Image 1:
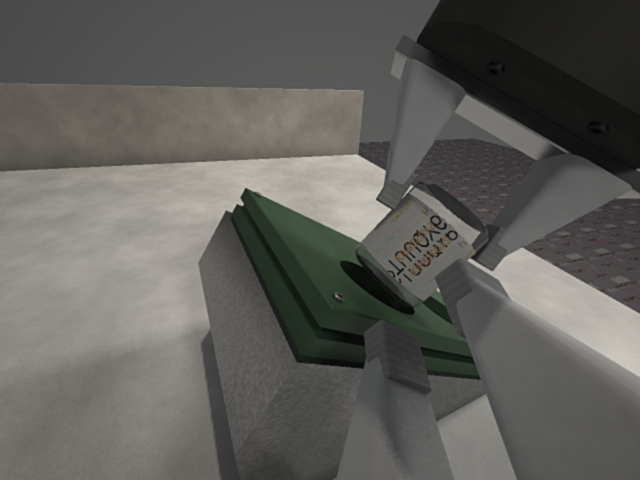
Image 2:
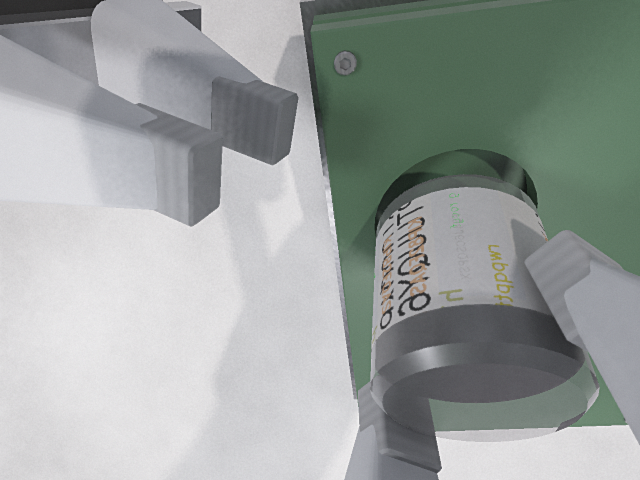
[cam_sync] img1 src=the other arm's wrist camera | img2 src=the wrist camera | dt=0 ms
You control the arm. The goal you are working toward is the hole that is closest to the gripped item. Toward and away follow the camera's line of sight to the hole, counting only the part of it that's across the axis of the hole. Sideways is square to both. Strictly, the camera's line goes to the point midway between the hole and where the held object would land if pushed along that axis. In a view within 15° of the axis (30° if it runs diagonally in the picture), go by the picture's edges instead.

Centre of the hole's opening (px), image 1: [376, 285]
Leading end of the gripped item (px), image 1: [382, 279]
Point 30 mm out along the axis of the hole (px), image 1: [419, 224]
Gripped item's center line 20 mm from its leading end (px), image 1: [418, 243]
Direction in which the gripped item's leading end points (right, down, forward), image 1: [-0.66, 0.72, 0.20]
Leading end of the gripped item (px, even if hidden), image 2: [453, 230]
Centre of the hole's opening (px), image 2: [453, 222]
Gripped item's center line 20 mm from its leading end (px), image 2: [463, 305]
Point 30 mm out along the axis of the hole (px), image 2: [494, 323]
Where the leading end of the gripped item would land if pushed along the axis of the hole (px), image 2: [449, 220]
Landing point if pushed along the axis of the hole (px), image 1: [377, 286]
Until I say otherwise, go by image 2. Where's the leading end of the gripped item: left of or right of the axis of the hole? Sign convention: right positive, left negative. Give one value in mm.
-0.8
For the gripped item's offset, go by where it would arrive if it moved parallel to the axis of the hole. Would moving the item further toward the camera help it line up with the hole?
No
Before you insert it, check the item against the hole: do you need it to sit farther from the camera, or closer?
Farther
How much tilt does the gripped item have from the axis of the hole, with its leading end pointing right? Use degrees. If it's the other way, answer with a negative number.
9
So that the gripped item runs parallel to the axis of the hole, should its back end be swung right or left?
Right
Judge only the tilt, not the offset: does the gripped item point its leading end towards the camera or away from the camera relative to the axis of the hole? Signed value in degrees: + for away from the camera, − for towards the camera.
-5
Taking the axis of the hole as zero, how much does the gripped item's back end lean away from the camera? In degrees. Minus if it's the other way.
5
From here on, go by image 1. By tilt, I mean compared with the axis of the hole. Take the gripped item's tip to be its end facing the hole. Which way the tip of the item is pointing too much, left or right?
It points too much to the left.
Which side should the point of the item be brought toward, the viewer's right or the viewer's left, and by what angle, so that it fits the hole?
The viewer's right, 10°
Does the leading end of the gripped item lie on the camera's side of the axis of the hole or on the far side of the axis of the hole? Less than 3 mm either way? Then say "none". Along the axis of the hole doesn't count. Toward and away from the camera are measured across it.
none
